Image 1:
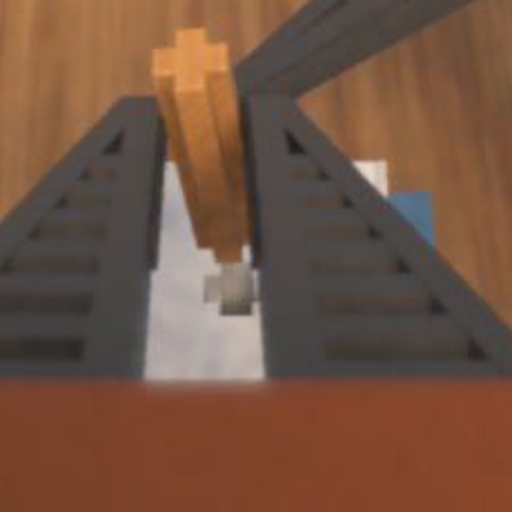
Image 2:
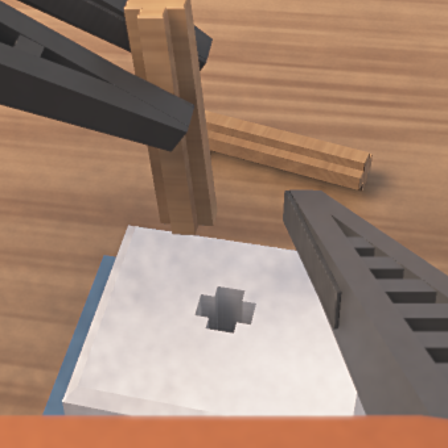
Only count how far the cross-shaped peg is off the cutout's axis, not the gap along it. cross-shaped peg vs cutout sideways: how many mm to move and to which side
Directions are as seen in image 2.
5 mm, right
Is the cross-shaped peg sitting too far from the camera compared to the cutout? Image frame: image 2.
Yes
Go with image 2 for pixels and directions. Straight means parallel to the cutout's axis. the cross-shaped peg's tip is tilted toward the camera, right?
yes
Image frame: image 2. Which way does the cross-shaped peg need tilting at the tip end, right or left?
Left
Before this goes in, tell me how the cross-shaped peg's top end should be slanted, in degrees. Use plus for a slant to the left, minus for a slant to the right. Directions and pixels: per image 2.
-5°
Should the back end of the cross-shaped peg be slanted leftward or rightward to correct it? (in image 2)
It should be slanted rightward.
